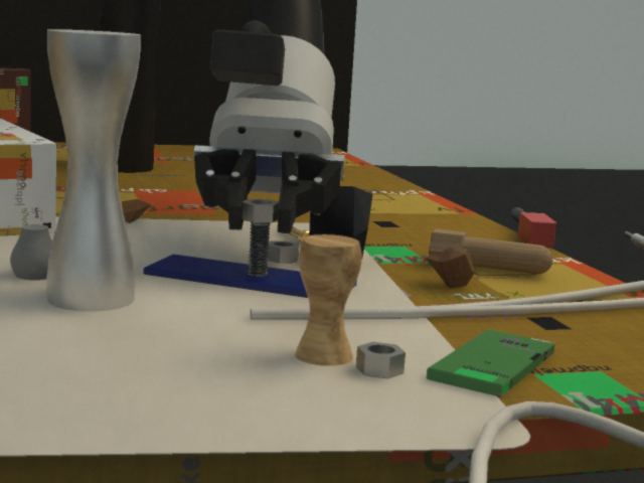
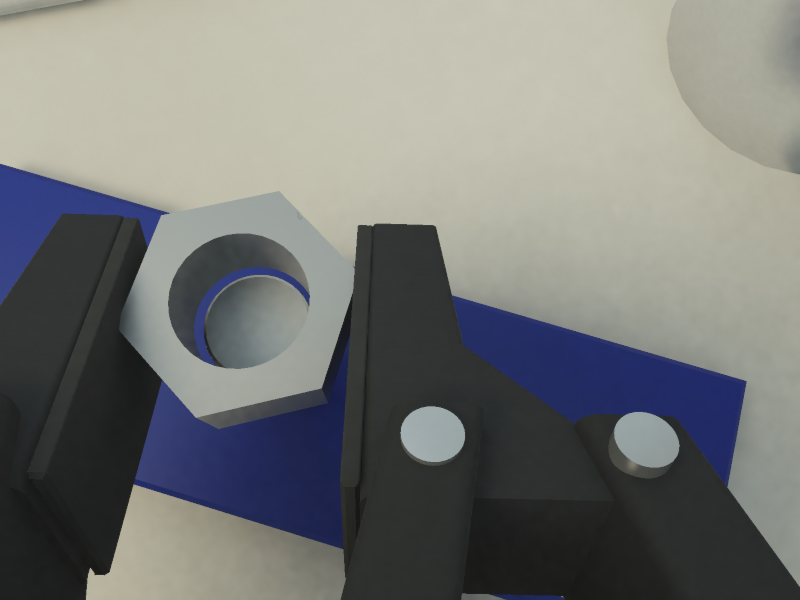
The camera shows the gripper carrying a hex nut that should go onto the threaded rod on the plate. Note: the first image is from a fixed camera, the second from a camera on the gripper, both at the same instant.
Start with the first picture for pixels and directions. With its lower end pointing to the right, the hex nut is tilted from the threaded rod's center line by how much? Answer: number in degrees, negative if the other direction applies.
0.7

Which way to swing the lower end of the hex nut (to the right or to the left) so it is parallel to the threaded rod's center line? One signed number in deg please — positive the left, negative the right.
0.7

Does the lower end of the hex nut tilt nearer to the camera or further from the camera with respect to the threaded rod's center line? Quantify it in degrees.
1.3° further

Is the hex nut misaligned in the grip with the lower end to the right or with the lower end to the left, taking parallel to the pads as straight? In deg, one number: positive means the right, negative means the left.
0.5

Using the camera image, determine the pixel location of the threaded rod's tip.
(260, 222)

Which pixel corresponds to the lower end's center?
(260, 219)

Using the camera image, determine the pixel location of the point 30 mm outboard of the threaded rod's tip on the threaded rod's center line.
(262, 171)

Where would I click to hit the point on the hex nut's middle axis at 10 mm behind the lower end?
(260, 202)

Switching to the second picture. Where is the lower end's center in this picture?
(256, 325)

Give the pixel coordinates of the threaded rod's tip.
(257, 326)

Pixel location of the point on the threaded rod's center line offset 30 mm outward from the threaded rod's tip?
(186, 233)

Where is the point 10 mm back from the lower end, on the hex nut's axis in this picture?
(239, 300)

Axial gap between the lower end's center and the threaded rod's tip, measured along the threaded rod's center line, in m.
0.0016 m

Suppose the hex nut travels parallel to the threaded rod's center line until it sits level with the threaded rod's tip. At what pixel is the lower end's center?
(258, 328)

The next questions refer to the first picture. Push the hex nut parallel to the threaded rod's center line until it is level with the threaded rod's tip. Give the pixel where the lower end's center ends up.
(260, 222)

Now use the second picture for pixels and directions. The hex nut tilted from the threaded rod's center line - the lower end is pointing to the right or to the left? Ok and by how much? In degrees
0.6° left
